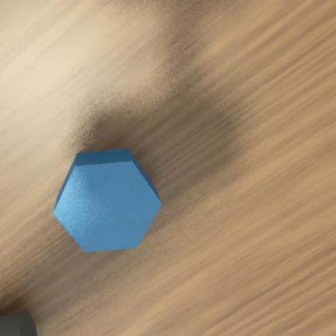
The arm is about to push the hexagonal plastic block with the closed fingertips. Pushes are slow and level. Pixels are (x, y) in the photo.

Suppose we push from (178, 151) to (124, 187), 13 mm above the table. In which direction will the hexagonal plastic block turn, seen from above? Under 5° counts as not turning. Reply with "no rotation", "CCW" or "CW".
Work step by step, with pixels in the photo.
In the photo, it goes mostly left.
The center of mass is at (106, 199).
The push's line passes through the center of mass.
Pushing left, through the center of mass, slides it with almost no turn.
Answer: no rotation
